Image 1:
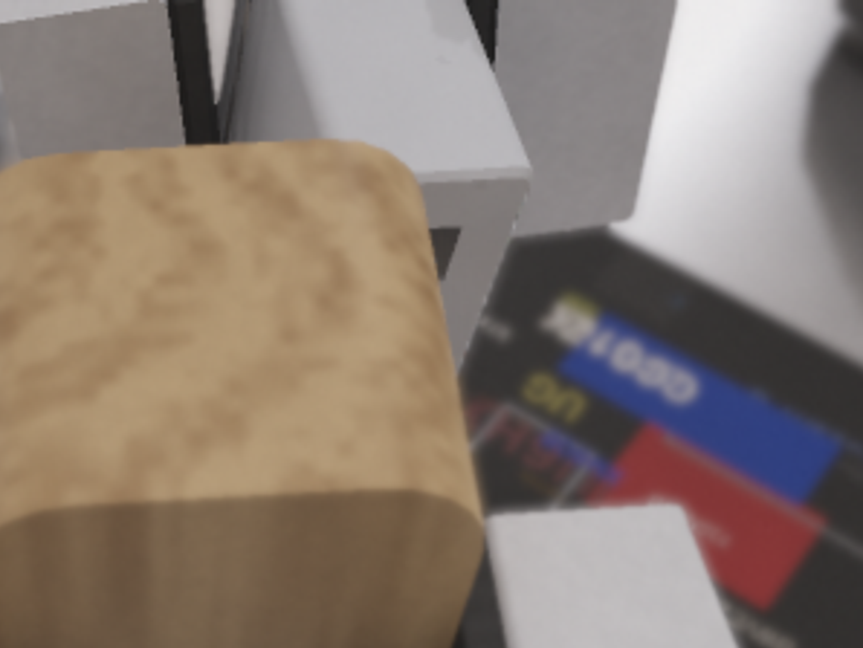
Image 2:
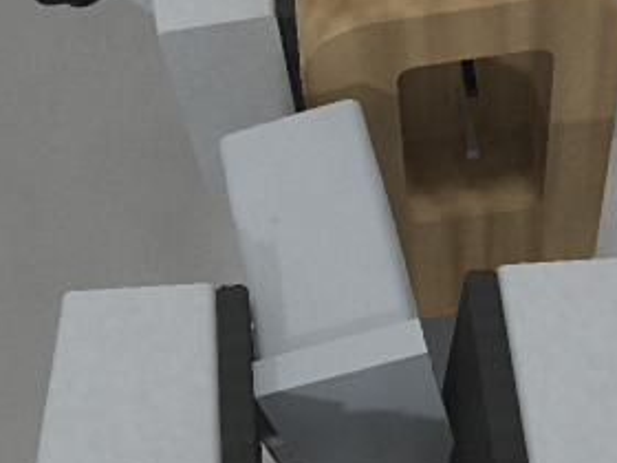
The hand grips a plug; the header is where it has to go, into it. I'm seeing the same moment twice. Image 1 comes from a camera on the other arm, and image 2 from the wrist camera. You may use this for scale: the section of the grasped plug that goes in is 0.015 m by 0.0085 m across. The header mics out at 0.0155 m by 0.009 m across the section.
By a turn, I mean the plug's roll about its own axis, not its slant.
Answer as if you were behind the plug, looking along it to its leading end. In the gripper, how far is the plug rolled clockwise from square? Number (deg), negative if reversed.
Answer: -12
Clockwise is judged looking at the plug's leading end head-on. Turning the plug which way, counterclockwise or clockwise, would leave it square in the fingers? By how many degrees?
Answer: Counterclockwise, 12 degrees
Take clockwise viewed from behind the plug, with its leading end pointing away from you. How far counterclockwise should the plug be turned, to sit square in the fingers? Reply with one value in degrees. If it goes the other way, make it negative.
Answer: -12
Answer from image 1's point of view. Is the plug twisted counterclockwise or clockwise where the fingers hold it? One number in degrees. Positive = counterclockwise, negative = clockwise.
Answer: -12
